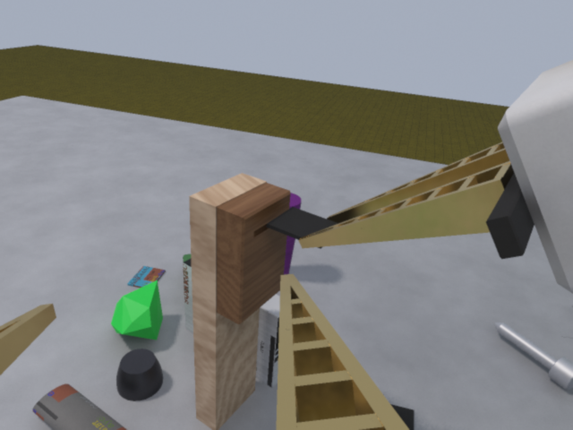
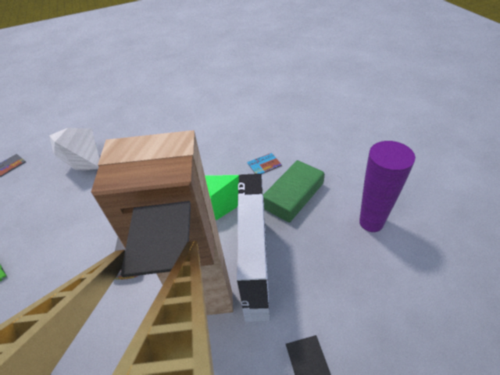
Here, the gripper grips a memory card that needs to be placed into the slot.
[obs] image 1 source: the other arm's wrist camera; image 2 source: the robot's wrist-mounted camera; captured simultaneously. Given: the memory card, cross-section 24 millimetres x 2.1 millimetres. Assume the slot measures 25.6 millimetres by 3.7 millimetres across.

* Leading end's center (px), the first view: (279, 216)
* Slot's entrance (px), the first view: (268, 225)
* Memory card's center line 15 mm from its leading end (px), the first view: (303, 225)
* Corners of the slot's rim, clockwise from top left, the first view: (254, 231), (282, 213), (282, 219), (253, 237)
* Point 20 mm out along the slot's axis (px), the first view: (301, 238)
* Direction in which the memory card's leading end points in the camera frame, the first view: [-0.83, -0.31, 0.46]
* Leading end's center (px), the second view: (162, 205)
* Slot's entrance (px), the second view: (150, 208)
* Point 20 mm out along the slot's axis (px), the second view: (144, 246)
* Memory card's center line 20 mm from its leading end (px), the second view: (157, 244)
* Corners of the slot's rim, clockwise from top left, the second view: (119, 208), (178, 202), (180, 207), (122, 214)
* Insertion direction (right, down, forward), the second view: [-0.08, -0.72, 0.69]
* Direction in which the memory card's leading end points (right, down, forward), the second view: [-0.08, -0.72, 0.69]
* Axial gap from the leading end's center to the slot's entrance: 2.3 mm
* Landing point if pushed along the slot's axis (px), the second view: (162, 201)
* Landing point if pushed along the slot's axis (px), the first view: (276, 215)
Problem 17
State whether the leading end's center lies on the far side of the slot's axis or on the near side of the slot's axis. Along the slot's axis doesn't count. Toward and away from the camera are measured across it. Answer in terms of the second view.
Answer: Near side
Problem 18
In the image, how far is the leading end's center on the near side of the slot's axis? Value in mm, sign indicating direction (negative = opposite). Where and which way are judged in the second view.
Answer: +5.5
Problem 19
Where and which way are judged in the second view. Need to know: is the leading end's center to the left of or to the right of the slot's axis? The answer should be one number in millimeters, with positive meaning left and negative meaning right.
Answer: -4.8
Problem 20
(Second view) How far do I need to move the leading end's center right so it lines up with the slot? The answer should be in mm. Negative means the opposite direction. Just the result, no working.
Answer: -4.8
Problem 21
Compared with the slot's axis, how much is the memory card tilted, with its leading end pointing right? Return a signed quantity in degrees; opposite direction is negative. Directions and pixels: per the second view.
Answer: 0
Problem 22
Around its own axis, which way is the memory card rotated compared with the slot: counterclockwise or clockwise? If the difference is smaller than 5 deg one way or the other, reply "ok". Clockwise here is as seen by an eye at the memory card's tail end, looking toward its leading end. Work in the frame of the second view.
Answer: ok
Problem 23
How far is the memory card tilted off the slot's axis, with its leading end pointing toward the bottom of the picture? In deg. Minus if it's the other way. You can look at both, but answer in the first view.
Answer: 0
